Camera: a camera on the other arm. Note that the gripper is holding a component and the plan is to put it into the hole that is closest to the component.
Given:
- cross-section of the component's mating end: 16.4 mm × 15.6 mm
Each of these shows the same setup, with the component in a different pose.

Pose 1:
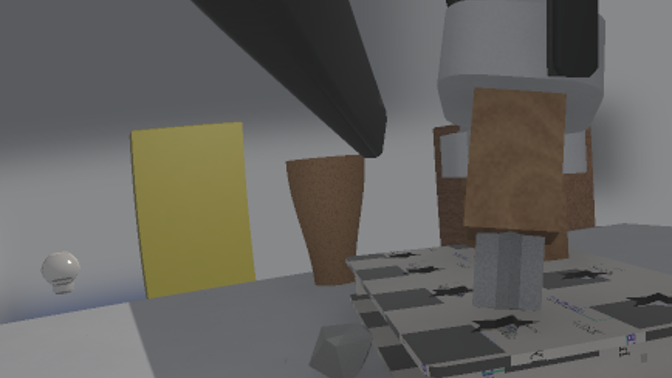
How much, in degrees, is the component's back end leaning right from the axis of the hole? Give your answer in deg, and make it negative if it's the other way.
7
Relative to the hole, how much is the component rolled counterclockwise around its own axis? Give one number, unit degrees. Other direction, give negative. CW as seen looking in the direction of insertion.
-18
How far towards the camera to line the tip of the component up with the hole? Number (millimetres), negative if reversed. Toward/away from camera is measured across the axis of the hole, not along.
-1.0
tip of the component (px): (506,308)
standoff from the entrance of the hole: 4.0 mm

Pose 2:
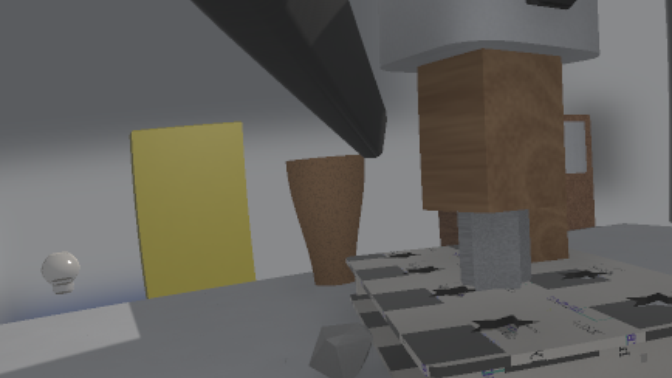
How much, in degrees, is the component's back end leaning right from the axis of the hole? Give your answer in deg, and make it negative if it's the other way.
1
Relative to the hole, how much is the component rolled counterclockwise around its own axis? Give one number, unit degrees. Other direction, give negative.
20
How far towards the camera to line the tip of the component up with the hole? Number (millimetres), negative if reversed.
-8.2
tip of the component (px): (497,284)
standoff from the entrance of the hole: 11.5 mm

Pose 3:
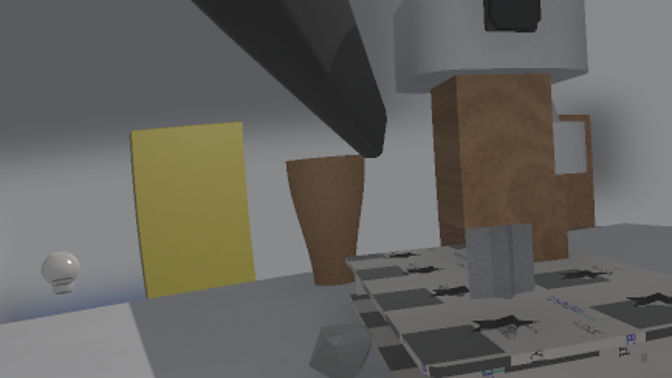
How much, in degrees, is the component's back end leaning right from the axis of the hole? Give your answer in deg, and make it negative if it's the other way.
0
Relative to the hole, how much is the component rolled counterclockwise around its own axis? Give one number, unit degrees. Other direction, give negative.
0
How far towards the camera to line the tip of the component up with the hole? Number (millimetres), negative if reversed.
0.0
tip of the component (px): (499,293)
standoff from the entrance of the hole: 7.7 mm

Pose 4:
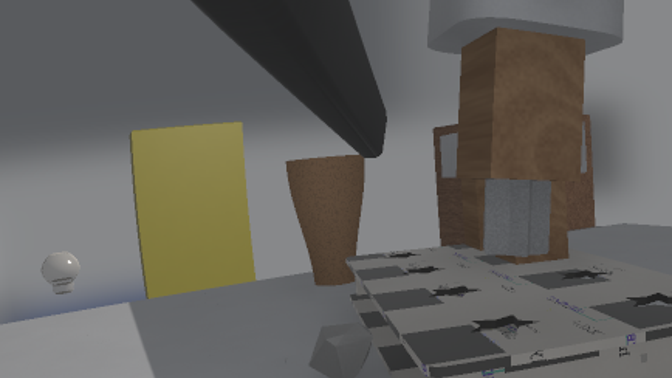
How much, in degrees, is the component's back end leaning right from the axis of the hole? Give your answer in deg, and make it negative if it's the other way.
5
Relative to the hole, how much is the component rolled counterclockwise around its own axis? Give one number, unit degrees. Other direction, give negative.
3
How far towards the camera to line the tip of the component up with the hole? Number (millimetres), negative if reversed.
0.3
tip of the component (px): (512,253)
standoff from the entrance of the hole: 17.2 mm

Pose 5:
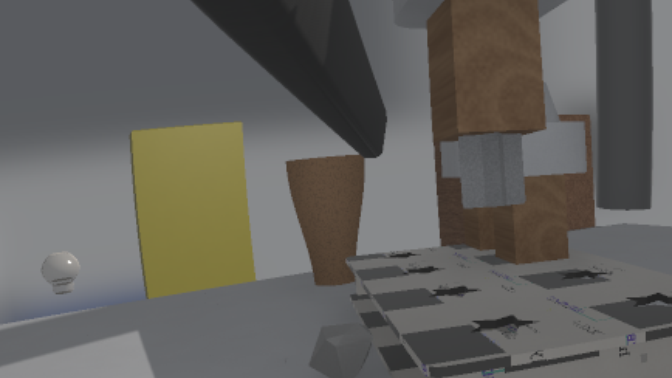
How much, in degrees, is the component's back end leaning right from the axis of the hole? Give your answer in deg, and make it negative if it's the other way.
-1
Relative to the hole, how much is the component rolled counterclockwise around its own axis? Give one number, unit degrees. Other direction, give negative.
1
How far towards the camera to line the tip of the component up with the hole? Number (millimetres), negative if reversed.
8.6
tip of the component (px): (491,206)
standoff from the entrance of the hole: 28.2 mm

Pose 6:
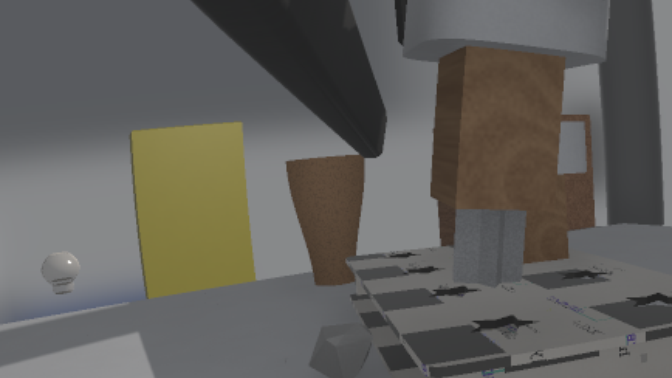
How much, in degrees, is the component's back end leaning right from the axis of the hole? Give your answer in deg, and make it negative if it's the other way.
7
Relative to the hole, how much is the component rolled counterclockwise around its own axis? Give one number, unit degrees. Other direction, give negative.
0
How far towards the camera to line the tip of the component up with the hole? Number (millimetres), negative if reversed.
-6.7
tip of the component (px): (484,279)
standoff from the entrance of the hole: 12.5 mm

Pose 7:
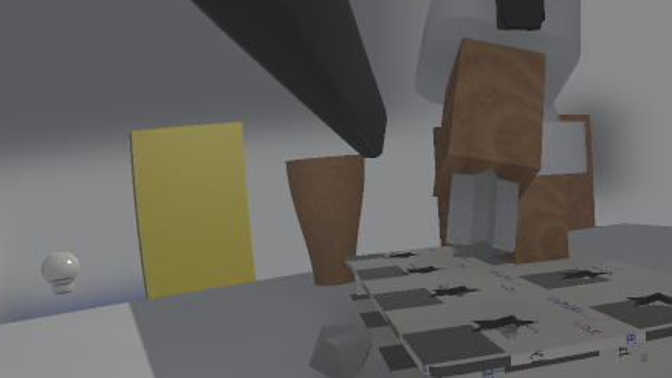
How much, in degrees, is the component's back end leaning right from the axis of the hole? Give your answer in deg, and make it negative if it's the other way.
7
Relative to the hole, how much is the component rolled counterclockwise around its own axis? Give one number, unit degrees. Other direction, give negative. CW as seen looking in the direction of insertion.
-5
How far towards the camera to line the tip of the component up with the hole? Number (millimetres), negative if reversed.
-2.4
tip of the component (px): (478,251)
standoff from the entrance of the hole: 18.6 mm

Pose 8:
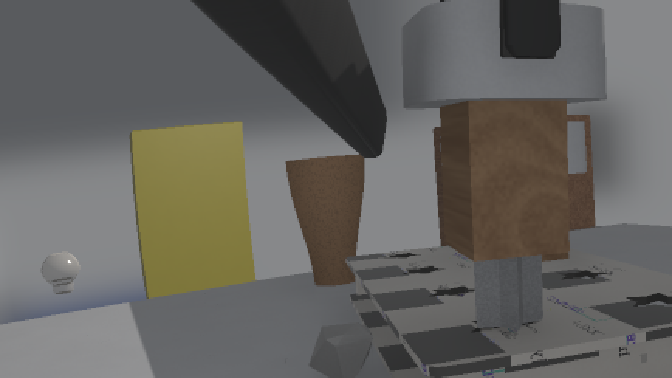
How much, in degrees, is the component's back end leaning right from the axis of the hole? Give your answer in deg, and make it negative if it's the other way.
2
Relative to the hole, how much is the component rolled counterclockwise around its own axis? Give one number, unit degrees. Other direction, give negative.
0
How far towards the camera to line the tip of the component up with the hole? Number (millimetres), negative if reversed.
-4.8
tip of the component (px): (506,321)
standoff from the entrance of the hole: 1.9 mm
